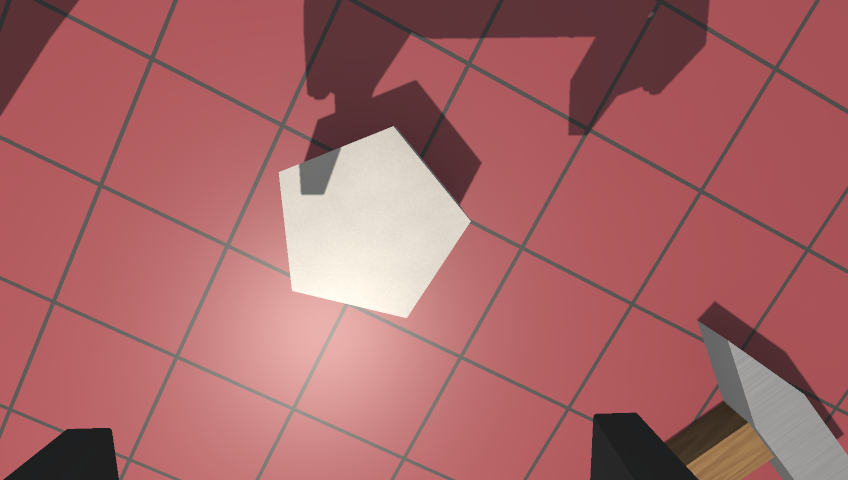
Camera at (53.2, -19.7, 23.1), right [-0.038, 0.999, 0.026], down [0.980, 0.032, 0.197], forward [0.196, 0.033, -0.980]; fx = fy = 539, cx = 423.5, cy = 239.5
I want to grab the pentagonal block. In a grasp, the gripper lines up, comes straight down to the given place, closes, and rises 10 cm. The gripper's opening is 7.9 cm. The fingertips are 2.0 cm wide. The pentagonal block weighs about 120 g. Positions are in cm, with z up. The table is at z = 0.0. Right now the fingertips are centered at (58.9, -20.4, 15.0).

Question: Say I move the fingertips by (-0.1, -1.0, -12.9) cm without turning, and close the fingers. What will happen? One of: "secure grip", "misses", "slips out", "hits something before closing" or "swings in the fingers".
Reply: secure grip

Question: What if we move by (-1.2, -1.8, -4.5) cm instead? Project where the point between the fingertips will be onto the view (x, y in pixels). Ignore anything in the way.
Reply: (300, 315)

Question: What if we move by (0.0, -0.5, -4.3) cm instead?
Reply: (354, 365)

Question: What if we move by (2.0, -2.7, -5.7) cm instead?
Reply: (278, 408)

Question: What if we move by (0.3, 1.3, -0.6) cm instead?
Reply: (432, 470)

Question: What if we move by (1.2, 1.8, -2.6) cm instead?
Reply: (449, 450)

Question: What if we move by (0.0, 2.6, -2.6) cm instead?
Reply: (489, 403)

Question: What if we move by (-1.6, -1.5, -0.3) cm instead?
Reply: (272, 378)
